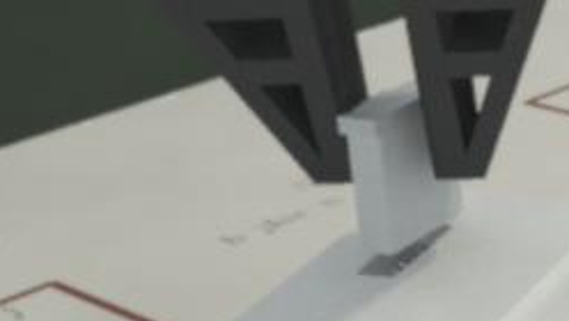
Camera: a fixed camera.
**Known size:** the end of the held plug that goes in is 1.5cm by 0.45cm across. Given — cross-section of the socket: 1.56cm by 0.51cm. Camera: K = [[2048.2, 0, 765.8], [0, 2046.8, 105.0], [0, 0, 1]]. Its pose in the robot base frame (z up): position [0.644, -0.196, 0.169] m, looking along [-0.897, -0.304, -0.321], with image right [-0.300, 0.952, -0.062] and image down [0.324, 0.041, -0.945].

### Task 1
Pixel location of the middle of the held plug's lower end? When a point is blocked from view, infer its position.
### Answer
(413, 232)
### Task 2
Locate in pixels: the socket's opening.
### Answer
(405, 249)
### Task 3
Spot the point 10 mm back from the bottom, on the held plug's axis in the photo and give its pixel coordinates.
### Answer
(404, 151)
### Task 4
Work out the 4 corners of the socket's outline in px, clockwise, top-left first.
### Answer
(353, 274), (415, 222), (454, 225), (393, 277)
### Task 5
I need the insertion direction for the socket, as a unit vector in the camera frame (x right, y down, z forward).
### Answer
[0.06, 0.95, 0.32]
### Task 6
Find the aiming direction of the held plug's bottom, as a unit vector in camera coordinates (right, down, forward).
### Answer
[0.05, 0.95, 0.30]
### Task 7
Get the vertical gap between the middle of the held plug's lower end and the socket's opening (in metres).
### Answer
0.0018 m
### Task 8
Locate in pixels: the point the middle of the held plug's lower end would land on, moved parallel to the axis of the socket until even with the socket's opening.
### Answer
(415, 245)
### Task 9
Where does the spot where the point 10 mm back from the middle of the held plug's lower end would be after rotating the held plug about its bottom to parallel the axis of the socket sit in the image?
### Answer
(403, 152)
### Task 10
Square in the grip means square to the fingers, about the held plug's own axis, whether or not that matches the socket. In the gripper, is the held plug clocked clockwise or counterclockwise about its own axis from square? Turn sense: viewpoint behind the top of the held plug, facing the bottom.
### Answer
Clockwise
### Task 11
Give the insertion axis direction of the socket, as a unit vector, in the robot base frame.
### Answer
[0.00, 0.00, -1.00]
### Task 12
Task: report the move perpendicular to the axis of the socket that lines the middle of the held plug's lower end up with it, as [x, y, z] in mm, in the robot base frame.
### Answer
[1.1, -0.8, 0.0]
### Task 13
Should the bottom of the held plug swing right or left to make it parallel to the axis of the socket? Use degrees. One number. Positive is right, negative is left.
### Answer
+1
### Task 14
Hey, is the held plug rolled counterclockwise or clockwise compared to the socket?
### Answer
Clockwise
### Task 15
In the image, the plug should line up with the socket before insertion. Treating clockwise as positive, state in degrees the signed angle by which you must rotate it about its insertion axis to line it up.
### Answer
-7°
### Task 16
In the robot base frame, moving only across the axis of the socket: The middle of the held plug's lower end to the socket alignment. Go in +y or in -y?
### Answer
-y
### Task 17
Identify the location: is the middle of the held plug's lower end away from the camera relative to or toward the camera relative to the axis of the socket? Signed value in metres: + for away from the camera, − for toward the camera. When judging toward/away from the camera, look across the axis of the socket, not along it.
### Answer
+0.0006
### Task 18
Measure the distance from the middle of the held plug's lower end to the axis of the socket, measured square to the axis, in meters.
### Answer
0.0014 m
